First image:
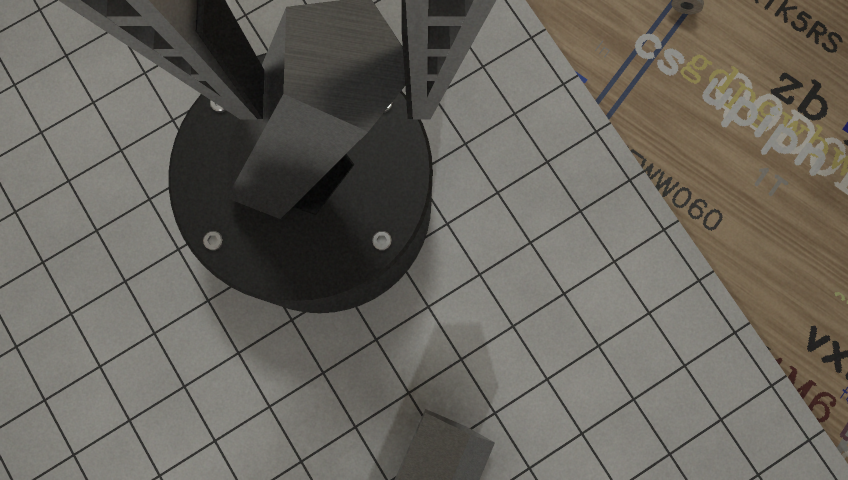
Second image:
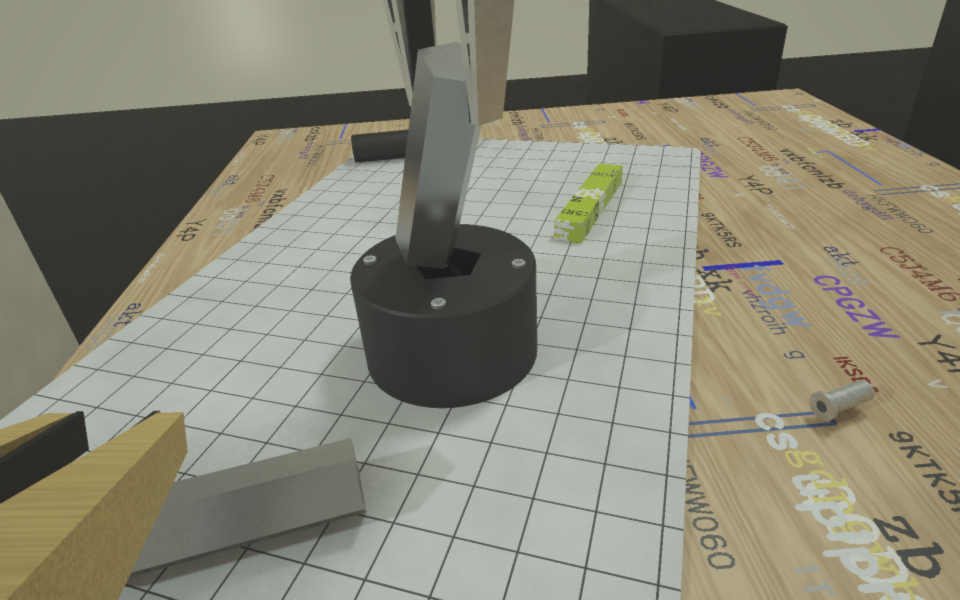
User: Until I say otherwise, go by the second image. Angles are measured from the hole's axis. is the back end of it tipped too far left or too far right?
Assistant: right
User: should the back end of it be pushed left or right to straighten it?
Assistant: left
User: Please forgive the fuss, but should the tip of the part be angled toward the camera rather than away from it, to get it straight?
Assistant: Yes
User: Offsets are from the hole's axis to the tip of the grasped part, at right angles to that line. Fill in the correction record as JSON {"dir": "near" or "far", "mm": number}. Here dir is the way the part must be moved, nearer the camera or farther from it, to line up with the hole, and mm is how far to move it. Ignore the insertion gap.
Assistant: {"dir": "near", "mm": 5.3}
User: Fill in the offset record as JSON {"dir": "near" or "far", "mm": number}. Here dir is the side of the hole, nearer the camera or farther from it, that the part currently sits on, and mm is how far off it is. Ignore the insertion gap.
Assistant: {"dir": "far", "mm": 5.3}
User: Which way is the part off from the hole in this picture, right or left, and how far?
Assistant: Left, 8.9 mm
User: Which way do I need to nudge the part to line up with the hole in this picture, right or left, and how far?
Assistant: Right, 8.9 mm
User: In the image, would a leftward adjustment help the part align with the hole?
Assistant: No
